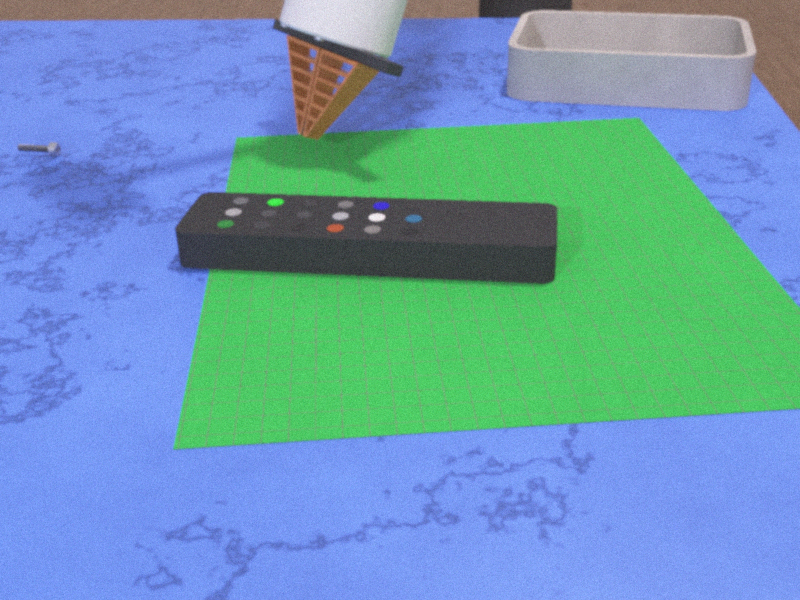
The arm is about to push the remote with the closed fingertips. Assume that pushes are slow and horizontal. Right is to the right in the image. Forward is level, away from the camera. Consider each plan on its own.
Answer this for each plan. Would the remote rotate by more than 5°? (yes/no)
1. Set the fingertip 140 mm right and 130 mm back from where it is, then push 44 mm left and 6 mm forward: no
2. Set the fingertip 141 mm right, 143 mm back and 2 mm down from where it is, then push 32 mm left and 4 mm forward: no
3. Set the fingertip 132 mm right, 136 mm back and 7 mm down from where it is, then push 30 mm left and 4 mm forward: no
